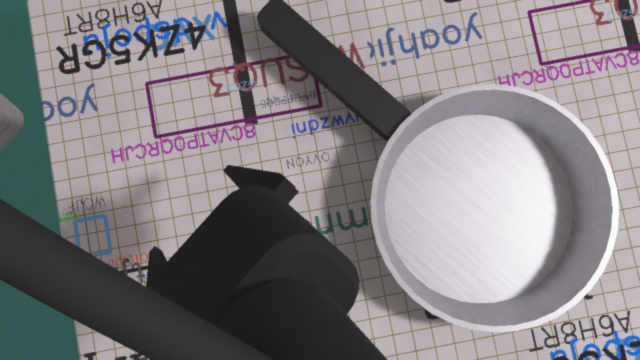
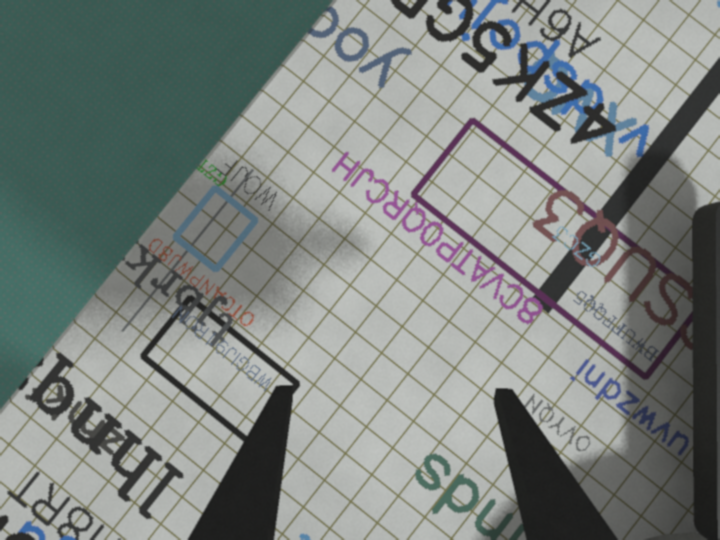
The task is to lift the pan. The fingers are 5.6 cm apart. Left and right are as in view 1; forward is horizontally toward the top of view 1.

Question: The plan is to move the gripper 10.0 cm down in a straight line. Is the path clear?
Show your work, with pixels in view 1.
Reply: Path of the gripper's tip: (192, 210) to (224, 214)
Height above the table: 6.8 cm to -3.2 cm
After 6.7 cm, a finger hits the table at (245, 184).
Answer: No.
